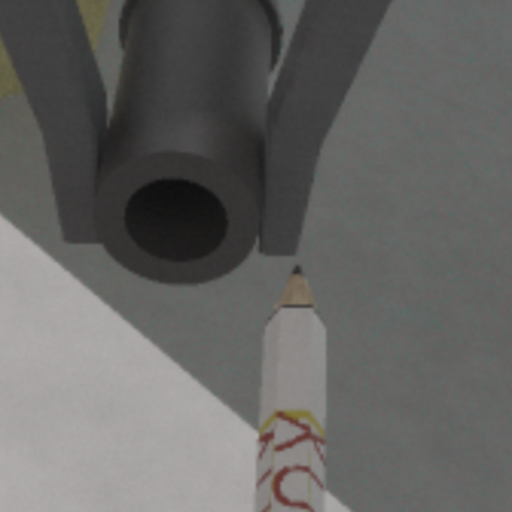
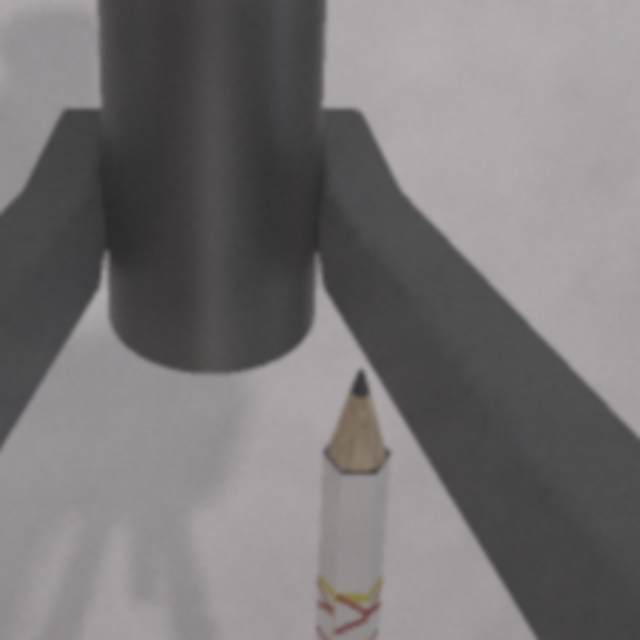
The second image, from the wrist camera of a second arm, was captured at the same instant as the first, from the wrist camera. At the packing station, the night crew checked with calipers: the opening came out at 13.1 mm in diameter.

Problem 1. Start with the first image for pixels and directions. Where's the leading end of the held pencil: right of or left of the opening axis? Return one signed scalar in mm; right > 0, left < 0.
15.5
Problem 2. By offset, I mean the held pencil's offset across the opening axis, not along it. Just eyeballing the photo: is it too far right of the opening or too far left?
It's too far right.
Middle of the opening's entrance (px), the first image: [176, 221]
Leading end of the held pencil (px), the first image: [297, 267]
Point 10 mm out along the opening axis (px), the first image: [169, 272]
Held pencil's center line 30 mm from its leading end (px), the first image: [291, 445]
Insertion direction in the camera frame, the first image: [0.04, -0.72, 0.69]
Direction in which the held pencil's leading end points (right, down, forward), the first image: [0.04, -0.72, 0.69]
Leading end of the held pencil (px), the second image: [361, 370]
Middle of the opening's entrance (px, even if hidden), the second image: [211, 307]
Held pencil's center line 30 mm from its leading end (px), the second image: [349, 586]
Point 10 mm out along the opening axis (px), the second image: [211, 386]
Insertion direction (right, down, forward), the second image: [0.00, -0.92, -0.40]
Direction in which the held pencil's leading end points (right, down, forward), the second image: [0.00, -0.92, -0.40]
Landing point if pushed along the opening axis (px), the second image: [364, 308]
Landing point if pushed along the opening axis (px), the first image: [299, 227]
